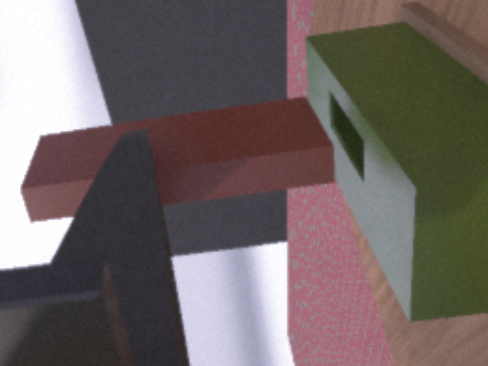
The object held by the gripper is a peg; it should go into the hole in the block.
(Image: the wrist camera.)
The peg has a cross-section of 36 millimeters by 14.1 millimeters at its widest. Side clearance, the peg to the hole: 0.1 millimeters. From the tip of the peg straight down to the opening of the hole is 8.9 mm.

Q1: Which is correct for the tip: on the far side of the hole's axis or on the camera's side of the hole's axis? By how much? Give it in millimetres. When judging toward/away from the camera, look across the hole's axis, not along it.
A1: Hard to tell from this view: probably between 2 mm to the camera's side and 9 mm to the far side. A closer look or another angle would help.
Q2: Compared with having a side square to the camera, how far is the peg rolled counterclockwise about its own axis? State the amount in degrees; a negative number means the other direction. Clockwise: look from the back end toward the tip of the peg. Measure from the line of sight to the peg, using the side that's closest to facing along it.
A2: -32
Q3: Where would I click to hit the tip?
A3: [319, 136]
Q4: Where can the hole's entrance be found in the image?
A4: [345, 132]
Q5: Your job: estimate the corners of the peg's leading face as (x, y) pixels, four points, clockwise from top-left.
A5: [305, 96], [334, 145], [335, 182], [307, 128]
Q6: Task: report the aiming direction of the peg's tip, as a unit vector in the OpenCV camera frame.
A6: [0.99, -0.15, -0.07]
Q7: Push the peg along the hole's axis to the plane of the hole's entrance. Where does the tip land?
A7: [345, 132]
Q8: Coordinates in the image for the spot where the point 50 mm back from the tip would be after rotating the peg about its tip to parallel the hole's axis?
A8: [178, 156]
